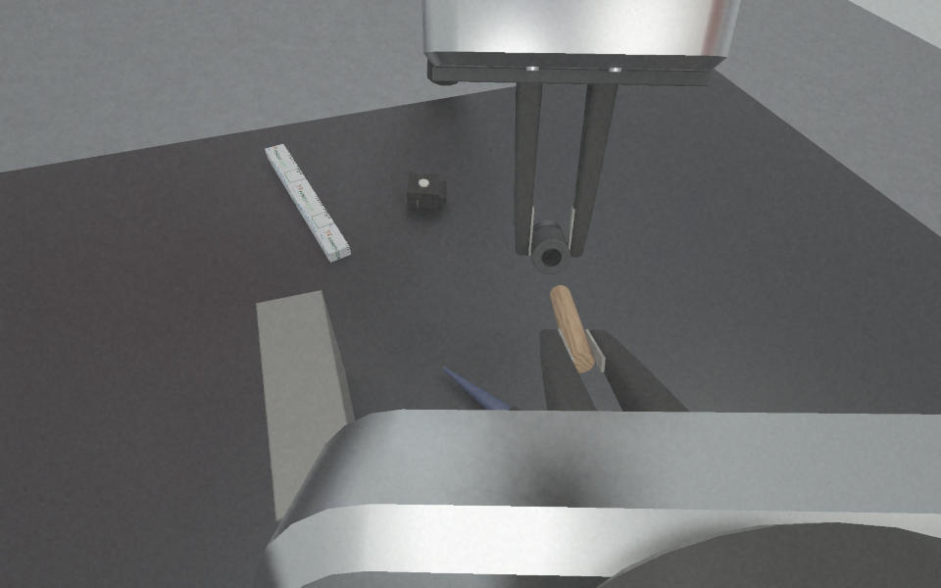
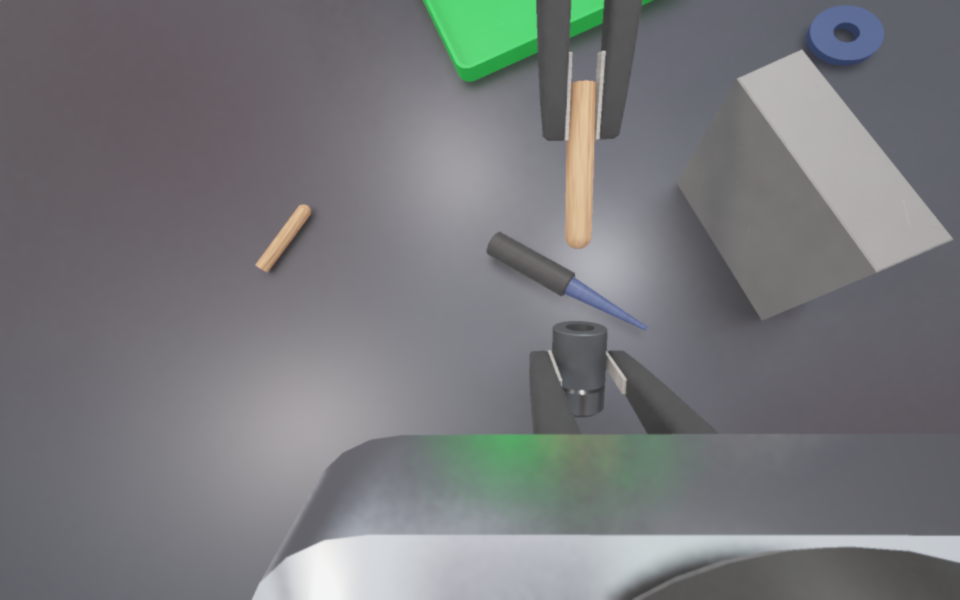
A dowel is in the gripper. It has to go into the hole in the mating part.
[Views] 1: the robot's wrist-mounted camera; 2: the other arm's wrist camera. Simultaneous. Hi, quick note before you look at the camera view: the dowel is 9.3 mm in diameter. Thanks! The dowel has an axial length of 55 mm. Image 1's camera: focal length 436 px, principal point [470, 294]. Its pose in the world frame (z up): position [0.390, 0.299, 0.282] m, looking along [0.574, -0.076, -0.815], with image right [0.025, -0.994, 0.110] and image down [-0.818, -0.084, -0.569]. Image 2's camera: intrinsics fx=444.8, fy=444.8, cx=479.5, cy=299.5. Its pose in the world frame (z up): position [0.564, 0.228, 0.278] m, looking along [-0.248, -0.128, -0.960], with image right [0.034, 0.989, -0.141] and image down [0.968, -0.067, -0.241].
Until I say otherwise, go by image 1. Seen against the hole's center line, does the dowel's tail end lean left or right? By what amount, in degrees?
right, 1°
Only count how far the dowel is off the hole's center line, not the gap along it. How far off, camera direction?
4 mm too far from the camera.
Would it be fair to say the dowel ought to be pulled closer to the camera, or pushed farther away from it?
pulled
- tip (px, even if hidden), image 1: [558, 290]
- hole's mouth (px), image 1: [551, 257]
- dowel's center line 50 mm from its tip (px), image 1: [578, 354]
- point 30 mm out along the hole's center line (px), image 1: [558, 284]
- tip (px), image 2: [578, 248]
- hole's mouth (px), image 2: [579, 327]
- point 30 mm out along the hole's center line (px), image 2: [582, 244]
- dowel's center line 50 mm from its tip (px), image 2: [581, 99]
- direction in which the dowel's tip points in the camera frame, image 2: [0.03, 0.97, 0.22]
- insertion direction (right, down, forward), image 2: [0.01, 0.98, 0.20]
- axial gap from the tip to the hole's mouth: 28 mm
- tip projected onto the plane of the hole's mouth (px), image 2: [575, 324]
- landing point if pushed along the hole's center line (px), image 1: [552, 264]
